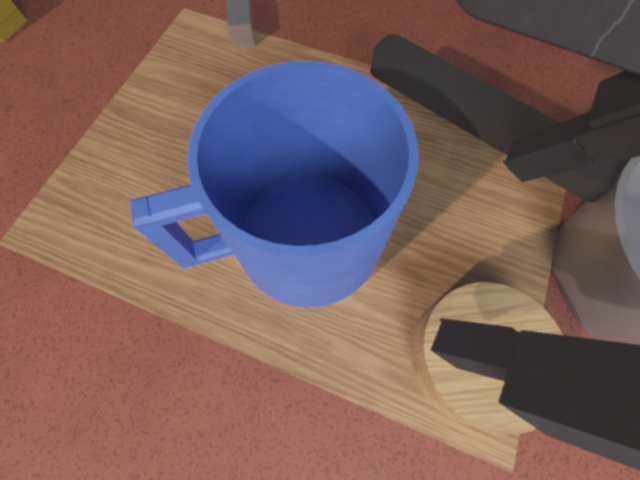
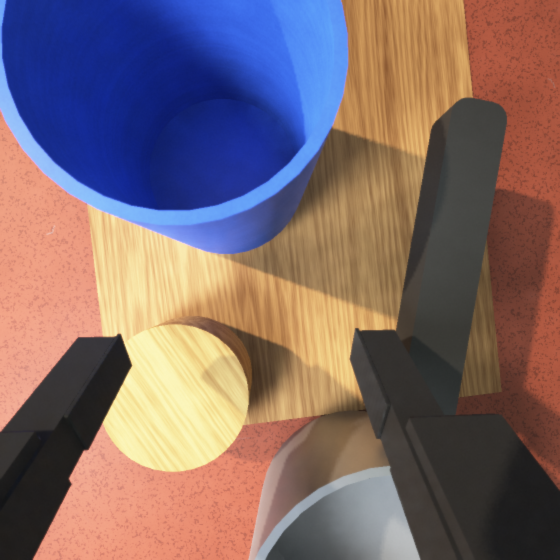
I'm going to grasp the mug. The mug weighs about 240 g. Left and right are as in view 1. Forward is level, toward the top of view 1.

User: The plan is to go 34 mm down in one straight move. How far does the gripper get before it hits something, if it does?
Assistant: About 25 mm
